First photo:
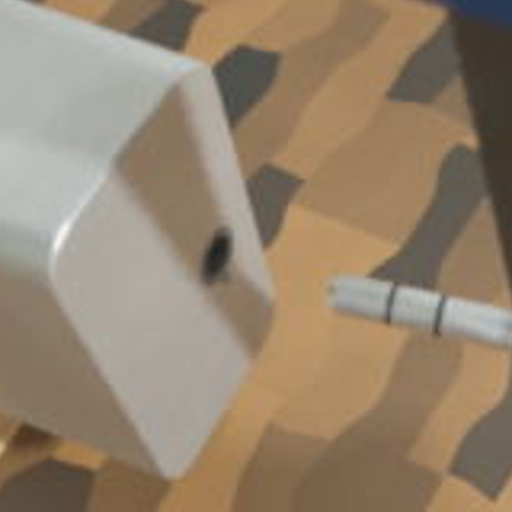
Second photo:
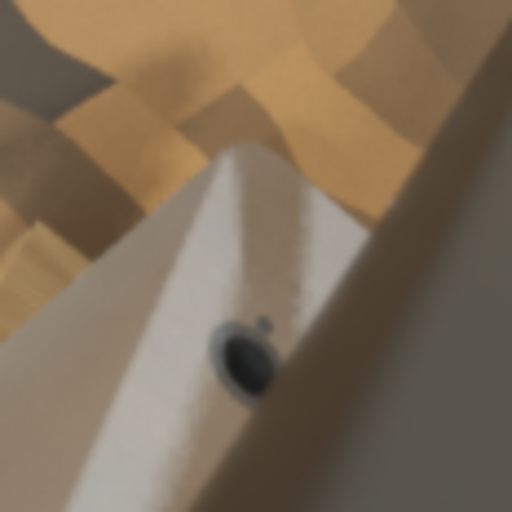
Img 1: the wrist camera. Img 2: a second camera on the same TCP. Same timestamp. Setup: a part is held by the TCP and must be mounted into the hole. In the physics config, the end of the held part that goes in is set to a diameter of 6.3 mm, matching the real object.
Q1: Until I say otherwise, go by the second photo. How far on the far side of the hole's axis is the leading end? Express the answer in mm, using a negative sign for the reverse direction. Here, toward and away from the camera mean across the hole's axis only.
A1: -3

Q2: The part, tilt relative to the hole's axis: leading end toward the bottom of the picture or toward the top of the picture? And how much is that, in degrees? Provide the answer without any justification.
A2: 8° down

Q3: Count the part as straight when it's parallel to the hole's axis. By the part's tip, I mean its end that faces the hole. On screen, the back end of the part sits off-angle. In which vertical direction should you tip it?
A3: Down

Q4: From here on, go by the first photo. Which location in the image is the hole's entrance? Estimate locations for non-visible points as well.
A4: [217, 255]

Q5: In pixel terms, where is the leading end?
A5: [333, 291]

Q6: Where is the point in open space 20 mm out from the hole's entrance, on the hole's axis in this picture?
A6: [332, 298]

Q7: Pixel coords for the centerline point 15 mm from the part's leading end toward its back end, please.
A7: [428, 313]

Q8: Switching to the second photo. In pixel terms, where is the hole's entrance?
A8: [250, 367]

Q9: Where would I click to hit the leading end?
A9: [406, 267]

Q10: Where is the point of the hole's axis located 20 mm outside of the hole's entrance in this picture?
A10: [397, 246]

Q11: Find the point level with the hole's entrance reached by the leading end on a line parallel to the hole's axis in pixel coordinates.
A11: [248, 395]

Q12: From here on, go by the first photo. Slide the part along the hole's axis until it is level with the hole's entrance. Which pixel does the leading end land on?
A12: [210, 247]

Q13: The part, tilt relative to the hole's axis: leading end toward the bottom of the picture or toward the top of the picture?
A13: down

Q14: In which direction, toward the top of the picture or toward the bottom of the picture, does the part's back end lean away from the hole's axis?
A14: up
